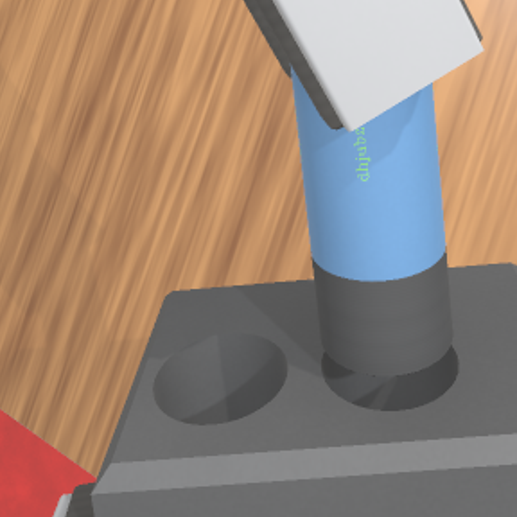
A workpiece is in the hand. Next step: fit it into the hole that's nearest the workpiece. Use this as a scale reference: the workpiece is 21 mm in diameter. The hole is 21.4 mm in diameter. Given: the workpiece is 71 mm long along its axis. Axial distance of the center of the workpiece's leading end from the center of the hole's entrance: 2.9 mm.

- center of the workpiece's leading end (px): (385, 334)
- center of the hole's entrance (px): (388, 361)
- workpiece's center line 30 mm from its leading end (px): (368, 154)
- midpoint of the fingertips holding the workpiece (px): (368, 58)
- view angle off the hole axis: 54 degrees
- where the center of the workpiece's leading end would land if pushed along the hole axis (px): (387, 350)

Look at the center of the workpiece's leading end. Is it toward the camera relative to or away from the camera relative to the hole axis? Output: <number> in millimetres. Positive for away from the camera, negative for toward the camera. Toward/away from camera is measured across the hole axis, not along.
2.6
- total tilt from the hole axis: 0 degrees
